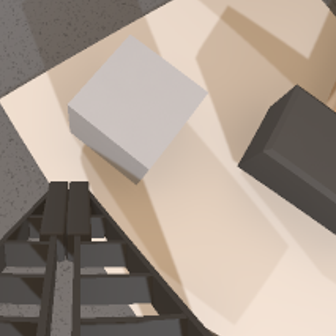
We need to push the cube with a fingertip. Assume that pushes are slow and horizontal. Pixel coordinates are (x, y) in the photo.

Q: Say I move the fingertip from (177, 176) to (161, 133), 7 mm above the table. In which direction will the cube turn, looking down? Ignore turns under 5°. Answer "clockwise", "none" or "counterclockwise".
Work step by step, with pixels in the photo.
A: In the photo, it goes mostly up.
The center of mass is at (134, 114). Projected to the push's height, it's at (130, 123).
The push's line passes right of the center of mass.
Pushing up, right of the center of mass, turns it counterclockwise.
Answer: counterclockwise
